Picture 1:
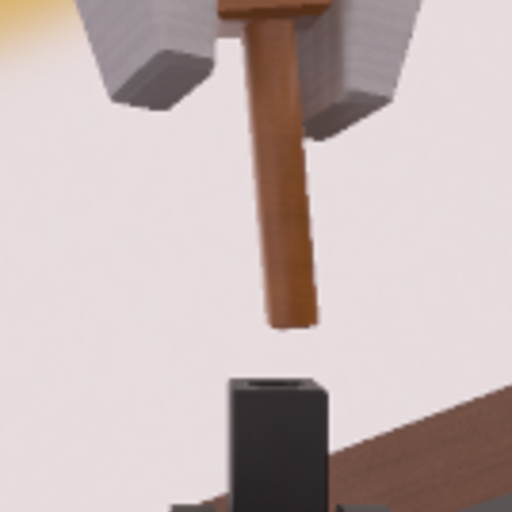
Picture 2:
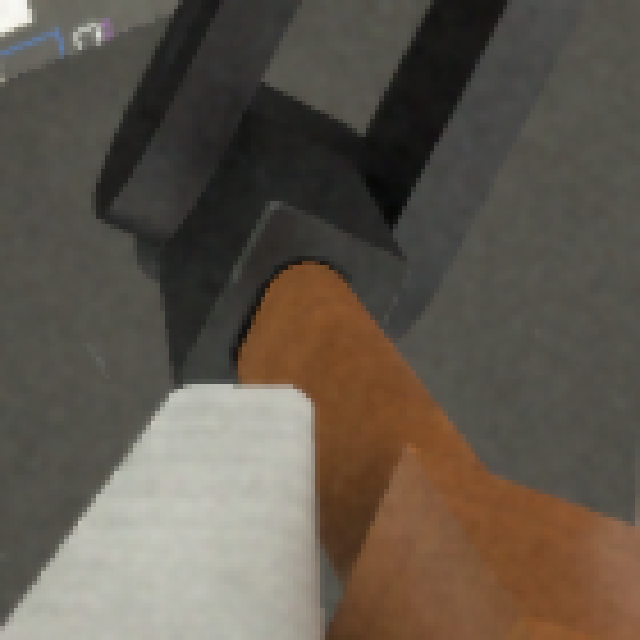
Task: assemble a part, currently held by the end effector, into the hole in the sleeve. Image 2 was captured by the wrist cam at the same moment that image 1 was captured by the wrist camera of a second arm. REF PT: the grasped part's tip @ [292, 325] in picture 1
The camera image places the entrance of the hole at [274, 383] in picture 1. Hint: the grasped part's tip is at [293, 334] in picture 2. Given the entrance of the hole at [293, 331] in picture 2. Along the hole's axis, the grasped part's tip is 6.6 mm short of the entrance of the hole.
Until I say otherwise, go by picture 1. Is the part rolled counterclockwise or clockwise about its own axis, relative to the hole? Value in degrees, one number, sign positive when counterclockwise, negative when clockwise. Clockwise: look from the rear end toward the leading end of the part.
3.6
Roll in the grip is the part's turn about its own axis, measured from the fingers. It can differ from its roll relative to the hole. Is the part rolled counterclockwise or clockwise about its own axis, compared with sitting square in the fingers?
clockwise
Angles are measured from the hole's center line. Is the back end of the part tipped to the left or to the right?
left
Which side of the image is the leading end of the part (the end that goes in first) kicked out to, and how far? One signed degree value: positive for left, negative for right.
-4.6°
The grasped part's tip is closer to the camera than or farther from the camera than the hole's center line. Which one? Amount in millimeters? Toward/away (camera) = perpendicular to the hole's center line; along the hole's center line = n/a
closer, 1.6 mm
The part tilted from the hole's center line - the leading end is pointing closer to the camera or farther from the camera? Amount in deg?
farther, 3.8°
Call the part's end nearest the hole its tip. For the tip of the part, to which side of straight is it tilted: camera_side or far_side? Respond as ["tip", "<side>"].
["tip", "far_side"]
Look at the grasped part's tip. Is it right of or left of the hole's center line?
right
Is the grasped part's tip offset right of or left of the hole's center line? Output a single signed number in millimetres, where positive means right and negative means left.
2.0
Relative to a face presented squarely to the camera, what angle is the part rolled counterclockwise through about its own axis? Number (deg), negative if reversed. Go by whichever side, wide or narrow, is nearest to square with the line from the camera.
8.4
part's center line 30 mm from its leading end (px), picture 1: [269, 57]
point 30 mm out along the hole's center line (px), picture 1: [274, 119]
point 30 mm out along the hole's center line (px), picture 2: [371, 572]
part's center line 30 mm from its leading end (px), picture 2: [448, 583]
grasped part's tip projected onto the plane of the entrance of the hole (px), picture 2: [281, 294]
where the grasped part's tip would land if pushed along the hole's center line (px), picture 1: [292, 384]
